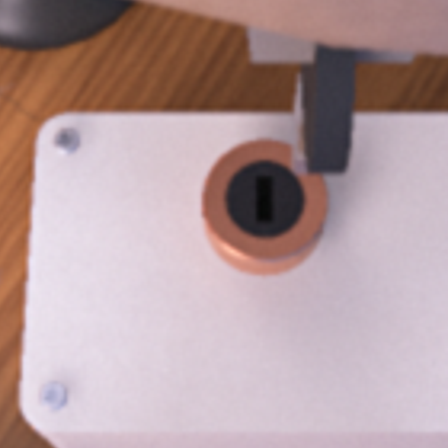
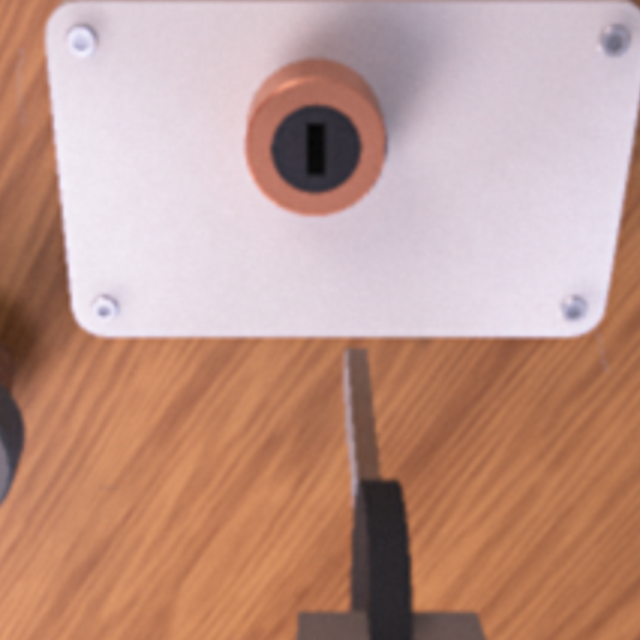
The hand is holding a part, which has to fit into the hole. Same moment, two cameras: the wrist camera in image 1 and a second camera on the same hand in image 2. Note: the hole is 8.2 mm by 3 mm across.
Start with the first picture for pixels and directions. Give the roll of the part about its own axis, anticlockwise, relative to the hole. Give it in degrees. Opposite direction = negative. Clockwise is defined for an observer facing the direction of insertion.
0.0
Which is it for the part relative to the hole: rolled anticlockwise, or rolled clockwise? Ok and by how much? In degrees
0.0°
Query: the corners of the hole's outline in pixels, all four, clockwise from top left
[256, 175], [273, 175], [274, 222], [256, 222]
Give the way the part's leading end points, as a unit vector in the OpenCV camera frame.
[0.00, 0.37, 0.93]
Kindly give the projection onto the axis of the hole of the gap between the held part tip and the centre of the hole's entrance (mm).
50.4 mm
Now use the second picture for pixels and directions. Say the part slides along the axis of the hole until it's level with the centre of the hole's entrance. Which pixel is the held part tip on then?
[336, 205]
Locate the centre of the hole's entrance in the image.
[316, 149]
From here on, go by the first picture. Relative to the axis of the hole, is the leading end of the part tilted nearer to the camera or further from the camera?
further
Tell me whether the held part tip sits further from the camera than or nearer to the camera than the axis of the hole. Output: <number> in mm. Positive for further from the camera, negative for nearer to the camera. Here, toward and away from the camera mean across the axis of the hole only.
-8.2
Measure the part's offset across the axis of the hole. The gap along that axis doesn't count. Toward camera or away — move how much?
8.2 mm away from the camera.
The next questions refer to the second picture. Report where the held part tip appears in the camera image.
[354, 362]
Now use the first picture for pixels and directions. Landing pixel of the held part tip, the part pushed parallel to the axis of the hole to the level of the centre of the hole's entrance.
[285, 249]
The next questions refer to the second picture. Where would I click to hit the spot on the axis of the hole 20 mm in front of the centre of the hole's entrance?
[320, 198]
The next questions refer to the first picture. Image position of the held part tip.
[301, 153]
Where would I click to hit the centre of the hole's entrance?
[265, 198]
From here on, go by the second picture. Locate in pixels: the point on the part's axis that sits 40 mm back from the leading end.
[374, 591]
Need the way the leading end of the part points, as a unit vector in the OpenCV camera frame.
[0.00, -0.61, 0.79]
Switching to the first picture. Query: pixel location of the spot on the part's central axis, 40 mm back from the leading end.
[321, 54]
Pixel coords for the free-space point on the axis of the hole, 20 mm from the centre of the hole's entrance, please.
[268, 162]
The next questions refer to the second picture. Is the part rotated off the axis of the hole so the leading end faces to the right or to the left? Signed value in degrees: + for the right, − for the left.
+0.6
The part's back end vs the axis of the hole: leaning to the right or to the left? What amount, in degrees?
left, 0.6°
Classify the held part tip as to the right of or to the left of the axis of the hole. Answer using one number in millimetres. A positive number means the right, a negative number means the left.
+2.2
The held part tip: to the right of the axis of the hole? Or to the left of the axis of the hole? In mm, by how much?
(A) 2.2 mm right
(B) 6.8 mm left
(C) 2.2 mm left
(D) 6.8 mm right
A
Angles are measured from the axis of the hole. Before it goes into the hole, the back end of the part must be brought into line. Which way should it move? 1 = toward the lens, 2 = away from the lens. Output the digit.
1
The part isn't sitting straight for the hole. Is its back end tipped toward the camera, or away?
Away
